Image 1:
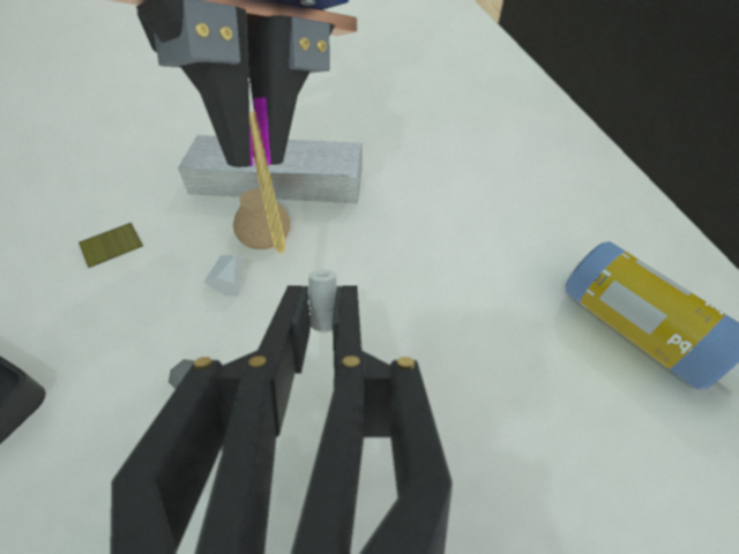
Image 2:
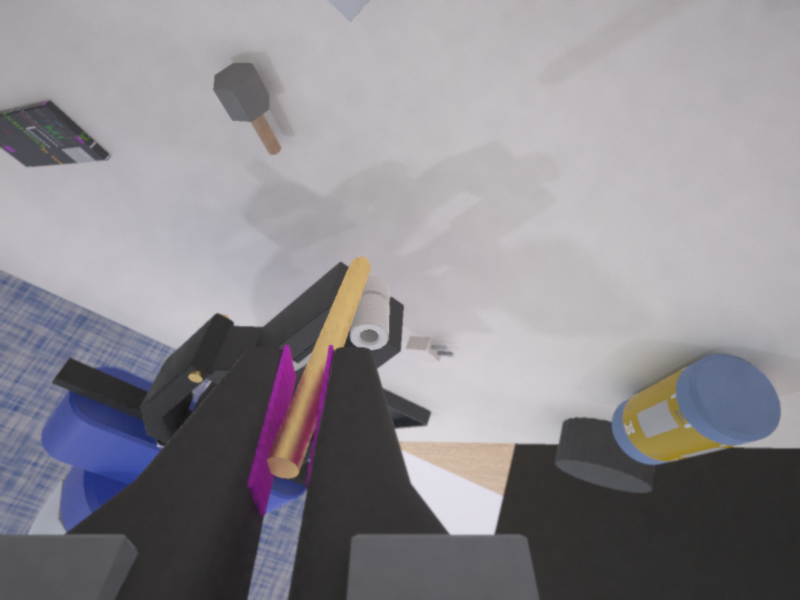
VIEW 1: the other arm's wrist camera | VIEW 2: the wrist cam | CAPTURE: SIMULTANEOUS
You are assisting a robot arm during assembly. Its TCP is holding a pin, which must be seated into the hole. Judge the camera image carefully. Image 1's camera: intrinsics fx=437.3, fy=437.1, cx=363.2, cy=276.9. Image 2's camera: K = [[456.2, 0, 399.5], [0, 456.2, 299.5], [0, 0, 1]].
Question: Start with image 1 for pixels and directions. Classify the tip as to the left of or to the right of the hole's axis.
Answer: Left
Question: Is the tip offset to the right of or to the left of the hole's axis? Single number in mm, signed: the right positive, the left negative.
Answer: -16.3
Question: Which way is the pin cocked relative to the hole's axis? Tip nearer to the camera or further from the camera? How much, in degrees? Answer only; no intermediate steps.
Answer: Further, 1.2°
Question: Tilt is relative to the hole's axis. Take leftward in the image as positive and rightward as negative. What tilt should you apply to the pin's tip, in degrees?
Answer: 8.7°
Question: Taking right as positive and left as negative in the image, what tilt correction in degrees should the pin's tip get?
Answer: -8.7°
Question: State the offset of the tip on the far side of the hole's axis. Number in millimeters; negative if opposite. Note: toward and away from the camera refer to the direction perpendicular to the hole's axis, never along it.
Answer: 24.3
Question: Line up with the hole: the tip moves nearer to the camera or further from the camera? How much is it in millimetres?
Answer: Nearer, 24.3 mm
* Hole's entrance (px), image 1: (322, 274)
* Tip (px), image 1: (281, 252)
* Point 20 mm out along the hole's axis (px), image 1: (320, 224)
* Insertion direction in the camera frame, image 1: [0.00, 0.94, 0.34]
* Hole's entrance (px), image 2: (369, 337)
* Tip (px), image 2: (363, 260)
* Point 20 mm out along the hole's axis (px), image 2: (365, 391)
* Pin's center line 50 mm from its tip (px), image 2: (300, 420)
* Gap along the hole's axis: 2.3 mm
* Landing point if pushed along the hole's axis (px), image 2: (363, 254)
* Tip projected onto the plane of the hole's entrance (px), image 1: (282, 257)
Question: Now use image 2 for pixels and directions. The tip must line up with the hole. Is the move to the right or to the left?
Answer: Right
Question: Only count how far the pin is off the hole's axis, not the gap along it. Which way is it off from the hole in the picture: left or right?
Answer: Left
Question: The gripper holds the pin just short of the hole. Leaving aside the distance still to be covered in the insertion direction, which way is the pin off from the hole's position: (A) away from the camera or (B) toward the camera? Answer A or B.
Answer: B
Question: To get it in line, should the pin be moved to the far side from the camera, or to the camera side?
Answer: To the far side from the camera, 29.1 mm.
